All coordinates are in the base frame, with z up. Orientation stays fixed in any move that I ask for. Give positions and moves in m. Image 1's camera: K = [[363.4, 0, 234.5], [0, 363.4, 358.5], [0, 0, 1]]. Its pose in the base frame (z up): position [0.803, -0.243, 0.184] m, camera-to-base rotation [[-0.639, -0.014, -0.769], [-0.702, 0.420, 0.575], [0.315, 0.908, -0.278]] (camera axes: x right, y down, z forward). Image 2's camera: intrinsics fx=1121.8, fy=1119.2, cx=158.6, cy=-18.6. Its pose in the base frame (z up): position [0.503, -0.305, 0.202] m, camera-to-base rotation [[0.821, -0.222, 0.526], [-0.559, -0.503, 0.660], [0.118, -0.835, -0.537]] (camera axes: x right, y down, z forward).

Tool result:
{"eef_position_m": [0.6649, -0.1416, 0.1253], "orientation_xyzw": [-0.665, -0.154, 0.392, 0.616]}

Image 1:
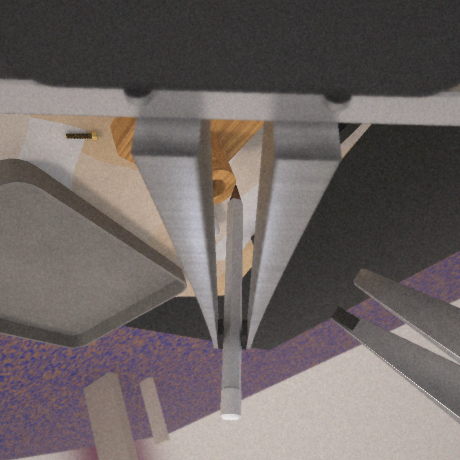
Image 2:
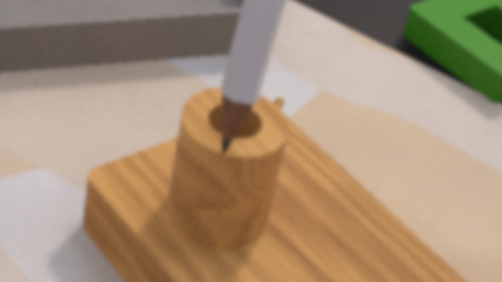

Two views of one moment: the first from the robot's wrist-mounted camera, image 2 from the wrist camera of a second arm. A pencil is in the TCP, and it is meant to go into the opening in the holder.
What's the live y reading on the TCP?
-0.1416
